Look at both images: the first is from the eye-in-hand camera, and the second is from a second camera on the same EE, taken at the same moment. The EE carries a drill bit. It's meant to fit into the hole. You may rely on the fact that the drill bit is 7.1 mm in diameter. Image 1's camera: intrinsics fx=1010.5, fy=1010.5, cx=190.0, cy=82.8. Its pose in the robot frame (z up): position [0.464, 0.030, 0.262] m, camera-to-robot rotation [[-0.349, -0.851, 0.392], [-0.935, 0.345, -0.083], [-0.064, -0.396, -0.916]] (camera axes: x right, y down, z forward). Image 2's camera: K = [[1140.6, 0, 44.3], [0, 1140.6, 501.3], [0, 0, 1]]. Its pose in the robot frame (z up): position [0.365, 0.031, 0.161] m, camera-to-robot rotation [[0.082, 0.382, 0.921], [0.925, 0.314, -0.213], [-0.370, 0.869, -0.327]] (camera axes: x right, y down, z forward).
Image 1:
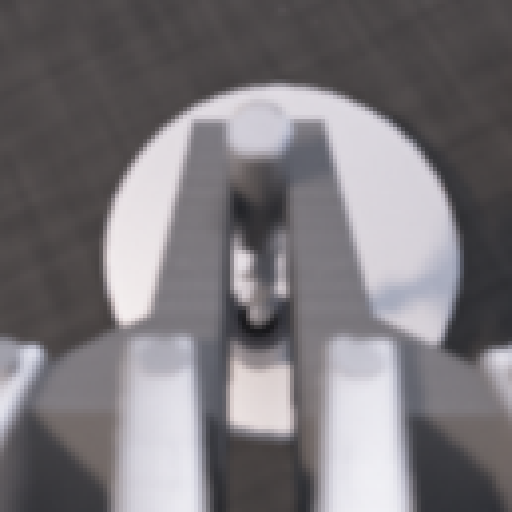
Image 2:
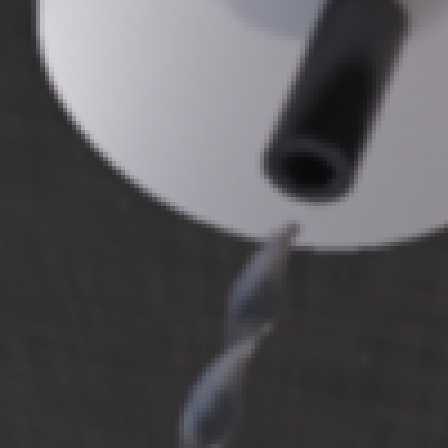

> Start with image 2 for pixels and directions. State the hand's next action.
It's lined up and straight, so push it straight in.
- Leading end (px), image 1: (258, 307)
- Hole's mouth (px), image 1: (258, 317)
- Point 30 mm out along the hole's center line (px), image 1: (257, 285)
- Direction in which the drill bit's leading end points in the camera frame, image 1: [0.06, 0.42, 0.91]
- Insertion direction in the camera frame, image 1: [0.06, 0.40, 0.92]
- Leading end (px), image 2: (283, 233)
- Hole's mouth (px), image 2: (306, 173)
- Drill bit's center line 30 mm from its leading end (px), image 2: (211, 417)
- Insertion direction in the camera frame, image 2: [0.37, -0.87, 0.33]
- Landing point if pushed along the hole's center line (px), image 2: (307, 172)
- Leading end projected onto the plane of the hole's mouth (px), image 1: (258, 318)
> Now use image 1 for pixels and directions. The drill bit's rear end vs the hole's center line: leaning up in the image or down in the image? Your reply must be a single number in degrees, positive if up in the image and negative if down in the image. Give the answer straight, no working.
1
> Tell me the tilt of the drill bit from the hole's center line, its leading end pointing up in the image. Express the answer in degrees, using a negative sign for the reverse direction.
-1
